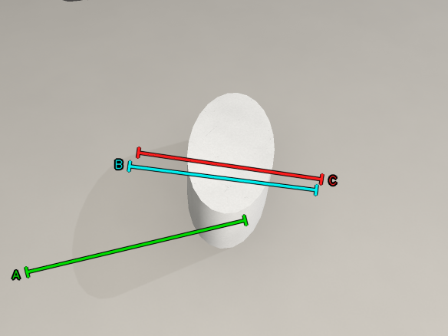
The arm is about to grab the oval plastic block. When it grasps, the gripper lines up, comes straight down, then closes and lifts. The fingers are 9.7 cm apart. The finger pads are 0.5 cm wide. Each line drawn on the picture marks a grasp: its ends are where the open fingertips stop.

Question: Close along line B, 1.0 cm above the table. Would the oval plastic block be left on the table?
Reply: No.
